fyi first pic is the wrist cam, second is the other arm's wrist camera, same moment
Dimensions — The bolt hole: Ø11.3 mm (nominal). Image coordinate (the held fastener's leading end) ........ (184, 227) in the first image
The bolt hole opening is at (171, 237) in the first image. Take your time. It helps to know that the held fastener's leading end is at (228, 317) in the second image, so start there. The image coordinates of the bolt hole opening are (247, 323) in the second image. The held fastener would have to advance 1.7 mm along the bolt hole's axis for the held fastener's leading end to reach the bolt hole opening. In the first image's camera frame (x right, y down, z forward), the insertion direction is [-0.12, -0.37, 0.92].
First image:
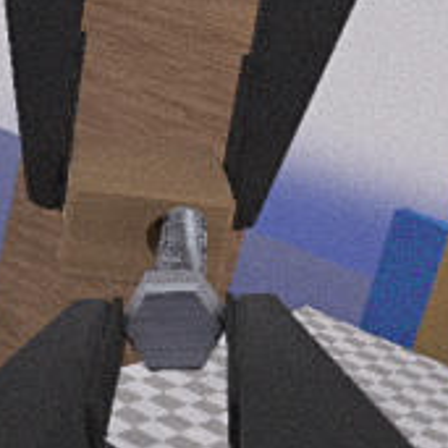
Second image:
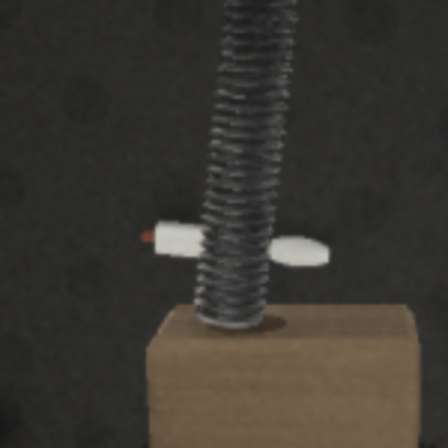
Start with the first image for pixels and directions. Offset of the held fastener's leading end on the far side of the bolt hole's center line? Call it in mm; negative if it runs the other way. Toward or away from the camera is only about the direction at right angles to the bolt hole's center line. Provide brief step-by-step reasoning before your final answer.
The first image: tip at (184, 227), bolt hole at (171, 237)
The second image: tip at (228, 317), bolt hole at (247, 323)
Let g be the gap along the axis, d the offset away from the first image's camera, and s the offset to the right in the first image
s ≈ 3.2 mm
In the first image it looks -1.6 mm out along the axis: 0.39 g + 0.92 d - 0.02 s = -1.6
In the second image it looks 0.9 mm out along the axis: 0.97 g + 0.24 d - 0.06 s = 0.9
Solving: g = 1.7 mm, d = -2.4 mm
Answer: -2.4
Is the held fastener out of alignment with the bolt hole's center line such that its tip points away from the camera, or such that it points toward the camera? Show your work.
Tip at (184, 227)
50 mm back along its center line: (175, 311)
If it were straight, that would be at (207, 336)
The difference has a component of 29.5 px toward the camera
At about 5.1 px/mm, that's 29.5 / 5.1 = 5.8 mm
Its rear end leans asin(5.8 / 50) = 7° that way, so its tip points away from the camera
Answer: away
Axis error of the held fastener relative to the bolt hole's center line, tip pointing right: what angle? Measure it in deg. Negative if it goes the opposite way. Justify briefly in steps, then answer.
Tip at (184, 227)
50 mm back along its center line: (175, 311)
If it were straight, that would be at (207, 336)
The difference has a component of 26.9 px left
At about 5.78 px/mm, that's 26.9 / 5.78 = 4.7 mm
Its rear end leans asin(4.7 / 50) = 5° that way, so its tip points right
Answer: 5
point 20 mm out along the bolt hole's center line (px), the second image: (244, 181)
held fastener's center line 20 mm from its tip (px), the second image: (242, 175)
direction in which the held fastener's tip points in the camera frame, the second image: [-0.13, 0.94, 0.33]
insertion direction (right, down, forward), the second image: [0.00, 0.97, 0.25]
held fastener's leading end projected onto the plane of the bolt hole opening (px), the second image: (229, 329)
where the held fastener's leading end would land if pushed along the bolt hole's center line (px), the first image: (184, 224)
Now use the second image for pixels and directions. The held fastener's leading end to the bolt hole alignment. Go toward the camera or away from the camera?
away
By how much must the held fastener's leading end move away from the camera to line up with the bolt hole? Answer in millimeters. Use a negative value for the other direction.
3.1
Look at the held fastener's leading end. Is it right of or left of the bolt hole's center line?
left
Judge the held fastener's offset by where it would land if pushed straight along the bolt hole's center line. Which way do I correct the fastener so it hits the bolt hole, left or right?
right
